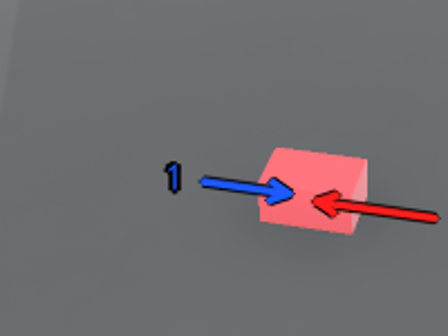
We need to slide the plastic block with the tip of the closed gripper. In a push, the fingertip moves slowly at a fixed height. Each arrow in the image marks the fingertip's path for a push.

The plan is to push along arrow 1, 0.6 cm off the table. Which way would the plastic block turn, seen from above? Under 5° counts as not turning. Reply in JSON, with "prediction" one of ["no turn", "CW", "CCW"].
{"prediction": "no turn"}
